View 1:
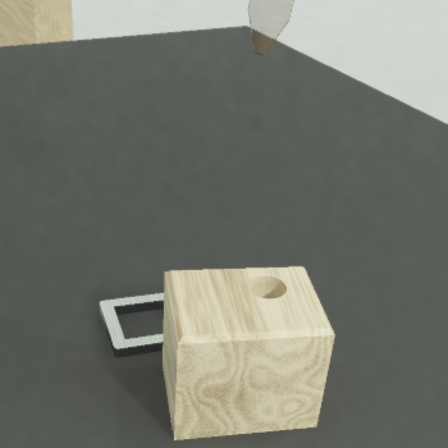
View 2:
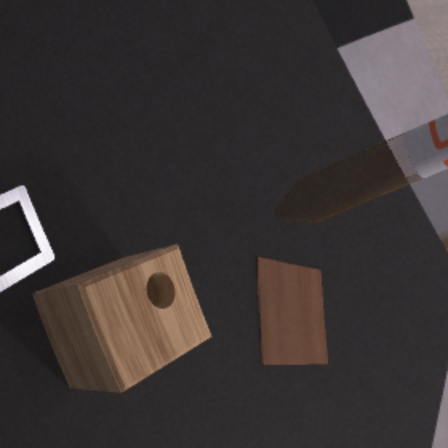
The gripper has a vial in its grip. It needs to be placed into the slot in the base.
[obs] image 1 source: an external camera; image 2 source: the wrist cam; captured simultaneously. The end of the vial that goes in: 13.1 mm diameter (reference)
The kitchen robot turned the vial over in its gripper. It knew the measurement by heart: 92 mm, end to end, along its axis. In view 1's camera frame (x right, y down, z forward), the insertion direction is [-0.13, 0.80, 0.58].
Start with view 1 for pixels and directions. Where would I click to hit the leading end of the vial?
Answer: (259, 53)
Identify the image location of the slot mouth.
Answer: (266, 287)
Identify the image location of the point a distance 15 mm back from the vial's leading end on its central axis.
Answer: (271, 3)
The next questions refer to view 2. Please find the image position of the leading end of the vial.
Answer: (277, 213)
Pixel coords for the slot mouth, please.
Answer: (161, 290)
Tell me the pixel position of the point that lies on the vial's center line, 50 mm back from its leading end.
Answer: (430, 148)
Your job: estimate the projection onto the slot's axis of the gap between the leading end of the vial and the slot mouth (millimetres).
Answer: 76.4 mm
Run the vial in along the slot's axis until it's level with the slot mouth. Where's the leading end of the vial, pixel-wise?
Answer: (133, 251)
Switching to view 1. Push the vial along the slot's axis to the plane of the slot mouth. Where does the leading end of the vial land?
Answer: (239, 260)
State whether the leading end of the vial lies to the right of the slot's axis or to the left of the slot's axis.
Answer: Left
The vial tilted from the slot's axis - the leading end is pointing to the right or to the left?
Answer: Left
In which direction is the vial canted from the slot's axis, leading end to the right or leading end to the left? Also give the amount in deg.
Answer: Left, 8°
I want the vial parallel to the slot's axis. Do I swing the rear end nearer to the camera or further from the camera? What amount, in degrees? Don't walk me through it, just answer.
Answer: Nearer, 9°
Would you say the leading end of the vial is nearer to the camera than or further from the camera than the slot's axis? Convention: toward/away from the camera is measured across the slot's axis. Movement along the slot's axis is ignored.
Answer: Further
